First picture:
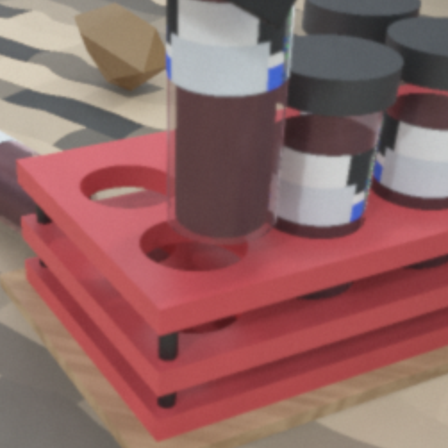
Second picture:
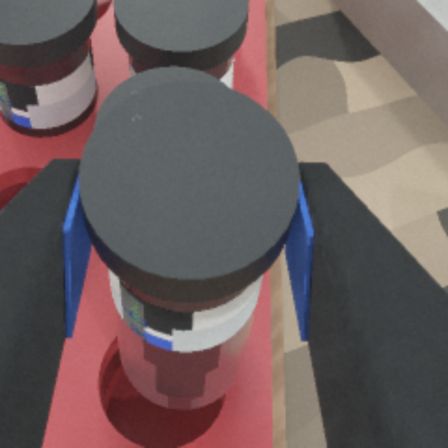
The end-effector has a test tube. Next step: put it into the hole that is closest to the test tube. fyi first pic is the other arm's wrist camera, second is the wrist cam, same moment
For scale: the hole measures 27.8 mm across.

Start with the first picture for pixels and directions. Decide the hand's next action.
Move the test tube 6 mm left and 1 mm away from the camera. Then slide it straight in.
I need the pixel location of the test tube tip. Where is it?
(221, 220)
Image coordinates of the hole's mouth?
(193, 243)
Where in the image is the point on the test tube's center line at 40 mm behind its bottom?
(228, 55)
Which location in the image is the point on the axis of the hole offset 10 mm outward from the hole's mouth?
(195, 207)
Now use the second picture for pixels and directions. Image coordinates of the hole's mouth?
(163, 379)
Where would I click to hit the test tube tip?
(182, 343)
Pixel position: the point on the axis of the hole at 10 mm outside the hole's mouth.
(162, 362)
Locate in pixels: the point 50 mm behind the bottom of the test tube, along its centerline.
(186, 242)
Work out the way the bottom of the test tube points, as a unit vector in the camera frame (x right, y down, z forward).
[-0.02, 0.65, 0.76]
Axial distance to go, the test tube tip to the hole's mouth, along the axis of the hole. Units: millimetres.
7 mm
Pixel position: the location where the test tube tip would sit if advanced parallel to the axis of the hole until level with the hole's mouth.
(182, 355)
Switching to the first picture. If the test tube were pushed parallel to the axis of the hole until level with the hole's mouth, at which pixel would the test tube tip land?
(219, 246)
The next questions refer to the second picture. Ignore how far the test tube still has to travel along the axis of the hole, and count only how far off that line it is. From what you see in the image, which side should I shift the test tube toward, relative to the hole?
The left
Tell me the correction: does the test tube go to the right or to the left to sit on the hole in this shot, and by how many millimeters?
To the left, 4 millimeters
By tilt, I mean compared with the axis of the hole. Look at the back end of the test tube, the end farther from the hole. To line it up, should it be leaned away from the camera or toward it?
Away
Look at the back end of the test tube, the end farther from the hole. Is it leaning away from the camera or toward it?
Toward it
